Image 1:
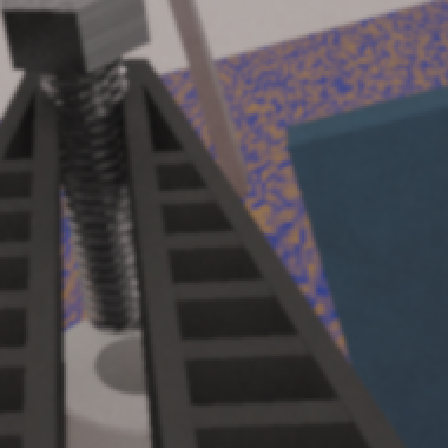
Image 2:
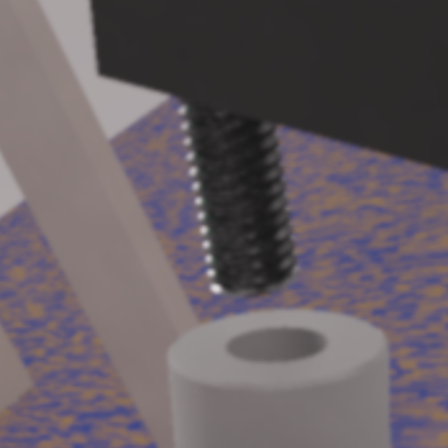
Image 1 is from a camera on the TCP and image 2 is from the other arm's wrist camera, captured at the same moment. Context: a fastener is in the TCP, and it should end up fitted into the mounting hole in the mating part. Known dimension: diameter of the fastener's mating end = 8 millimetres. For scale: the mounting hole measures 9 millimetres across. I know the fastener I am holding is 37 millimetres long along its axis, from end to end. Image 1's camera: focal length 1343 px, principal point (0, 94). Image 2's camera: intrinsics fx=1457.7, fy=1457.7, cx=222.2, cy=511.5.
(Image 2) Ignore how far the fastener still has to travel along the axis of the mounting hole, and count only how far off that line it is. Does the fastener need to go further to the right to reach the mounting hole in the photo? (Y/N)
Y
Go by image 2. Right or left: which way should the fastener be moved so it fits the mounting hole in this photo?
right
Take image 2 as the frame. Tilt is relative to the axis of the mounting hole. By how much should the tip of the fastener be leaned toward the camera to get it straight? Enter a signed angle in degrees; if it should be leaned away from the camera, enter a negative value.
3°
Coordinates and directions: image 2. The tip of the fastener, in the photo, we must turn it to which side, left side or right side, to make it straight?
left
